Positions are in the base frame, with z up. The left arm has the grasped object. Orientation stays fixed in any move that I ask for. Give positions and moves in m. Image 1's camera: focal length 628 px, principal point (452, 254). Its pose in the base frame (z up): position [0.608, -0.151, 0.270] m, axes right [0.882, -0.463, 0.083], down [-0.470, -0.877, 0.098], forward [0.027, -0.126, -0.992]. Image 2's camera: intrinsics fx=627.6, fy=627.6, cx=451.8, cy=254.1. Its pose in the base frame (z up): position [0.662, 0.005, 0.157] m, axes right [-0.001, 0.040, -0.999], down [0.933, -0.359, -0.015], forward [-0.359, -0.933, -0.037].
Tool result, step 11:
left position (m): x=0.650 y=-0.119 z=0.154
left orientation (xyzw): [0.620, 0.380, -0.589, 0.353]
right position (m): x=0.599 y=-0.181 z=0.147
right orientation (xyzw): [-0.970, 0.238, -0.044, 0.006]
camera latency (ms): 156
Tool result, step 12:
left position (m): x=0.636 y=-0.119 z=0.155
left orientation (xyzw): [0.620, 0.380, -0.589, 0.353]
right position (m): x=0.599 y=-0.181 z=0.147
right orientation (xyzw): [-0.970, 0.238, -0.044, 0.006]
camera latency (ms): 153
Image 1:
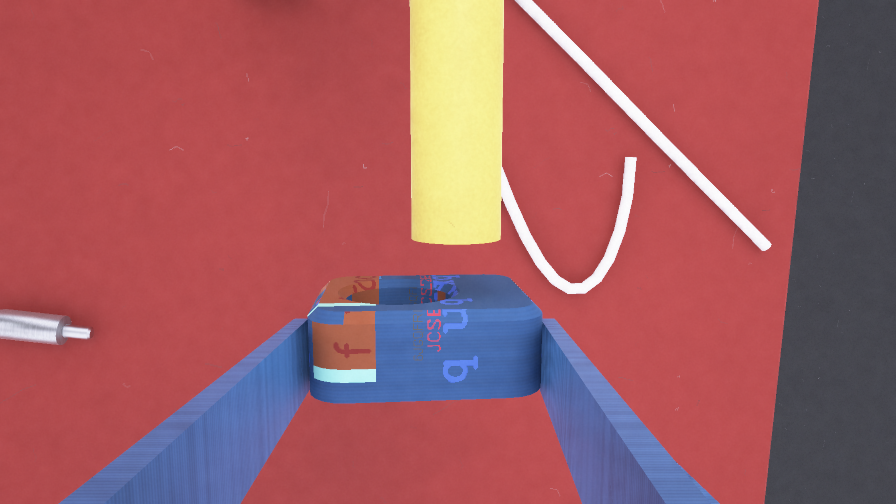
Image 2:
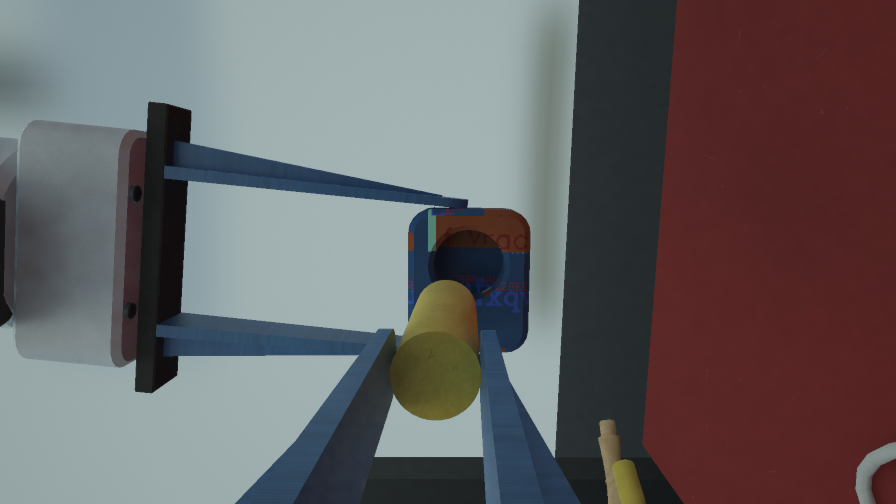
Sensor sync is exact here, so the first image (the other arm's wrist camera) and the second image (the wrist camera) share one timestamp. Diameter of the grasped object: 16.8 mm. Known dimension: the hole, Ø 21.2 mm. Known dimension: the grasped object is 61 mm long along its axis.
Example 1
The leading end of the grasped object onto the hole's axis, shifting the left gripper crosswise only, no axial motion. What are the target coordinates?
x=0.627 y=-0.114 z=0.149
